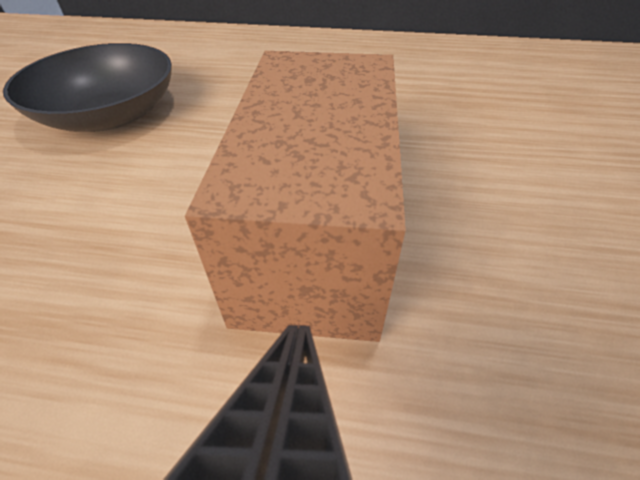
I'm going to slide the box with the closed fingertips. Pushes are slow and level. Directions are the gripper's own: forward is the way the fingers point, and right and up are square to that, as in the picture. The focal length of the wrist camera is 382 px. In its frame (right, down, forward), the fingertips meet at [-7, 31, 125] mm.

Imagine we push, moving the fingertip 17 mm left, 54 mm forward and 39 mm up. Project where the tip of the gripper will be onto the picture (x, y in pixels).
[271, 198]

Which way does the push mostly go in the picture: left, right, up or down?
up

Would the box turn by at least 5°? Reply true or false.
true
